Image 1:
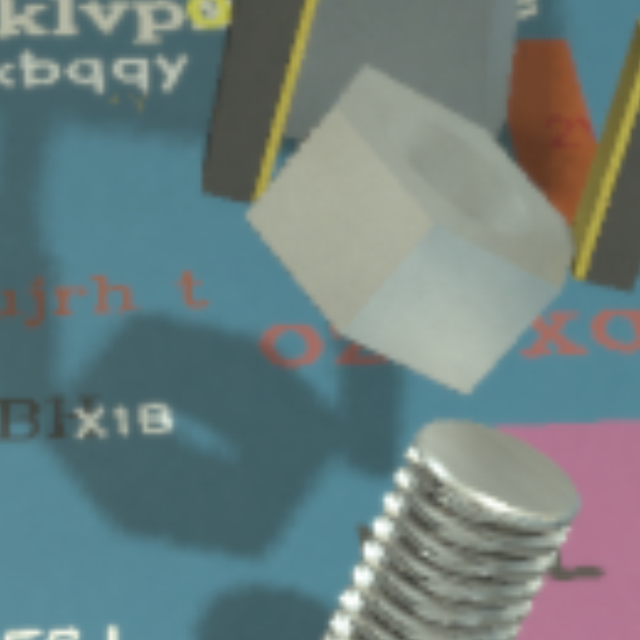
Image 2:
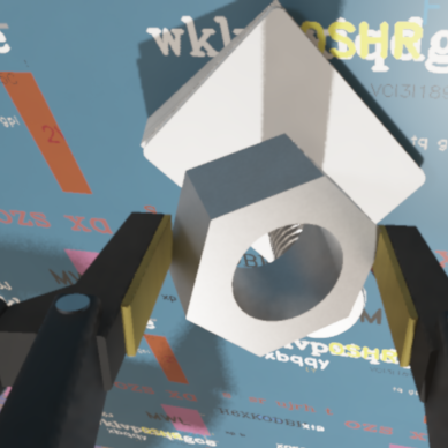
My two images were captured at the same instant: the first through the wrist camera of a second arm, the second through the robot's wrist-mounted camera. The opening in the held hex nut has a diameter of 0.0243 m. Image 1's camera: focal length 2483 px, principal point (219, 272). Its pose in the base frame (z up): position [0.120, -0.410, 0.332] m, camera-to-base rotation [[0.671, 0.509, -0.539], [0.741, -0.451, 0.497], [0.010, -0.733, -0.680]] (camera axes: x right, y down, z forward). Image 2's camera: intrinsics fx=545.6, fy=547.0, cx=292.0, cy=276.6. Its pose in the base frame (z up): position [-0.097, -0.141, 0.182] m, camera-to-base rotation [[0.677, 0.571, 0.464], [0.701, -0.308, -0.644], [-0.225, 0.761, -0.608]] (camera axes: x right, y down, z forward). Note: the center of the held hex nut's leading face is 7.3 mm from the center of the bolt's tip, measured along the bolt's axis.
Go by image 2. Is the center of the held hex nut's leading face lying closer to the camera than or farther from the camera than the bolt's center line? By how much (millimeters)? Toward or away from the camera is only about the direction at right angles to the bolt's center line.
Closer, 32.9 mm

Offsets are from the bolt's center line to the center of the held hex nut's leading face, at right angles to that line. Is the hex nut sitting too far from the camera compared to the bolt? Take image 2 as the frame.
No

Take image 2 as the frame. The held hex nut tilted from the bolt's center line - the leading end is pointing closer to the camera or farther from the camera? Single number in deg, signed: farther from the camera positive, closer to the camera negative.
-8.7

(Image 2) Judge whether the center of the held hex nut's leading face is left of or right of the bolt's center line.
Left

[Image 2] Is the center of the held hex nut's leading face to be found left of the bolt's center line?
Yes

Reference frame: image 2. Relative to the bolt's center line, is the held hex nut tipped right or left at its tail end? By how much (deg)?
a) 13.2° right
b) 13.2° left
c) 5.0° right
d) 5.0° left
a
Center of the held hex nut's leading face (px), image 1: (369, 280)
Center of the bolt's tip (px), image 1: (500, 465)
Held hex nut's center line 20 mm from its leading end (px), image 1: (459, 175)
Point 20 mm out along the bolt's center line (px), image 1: (561, 335)
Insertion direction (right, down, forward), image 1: [-0.35, 0.86, 0.37]
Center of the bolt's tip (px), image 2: (324, 306)
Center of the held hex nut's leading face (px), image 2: (256, 223)
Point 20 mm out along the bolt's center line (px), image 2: (338, 353)
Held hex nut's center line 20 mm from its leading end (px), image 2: (288, 274)
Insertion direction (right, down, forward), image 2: [-0.12, -0.53, 0.84]
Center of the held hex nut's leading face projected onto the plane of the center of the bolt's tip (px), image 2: (254, 210)
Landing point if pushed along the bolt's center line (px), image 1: (350, 324)
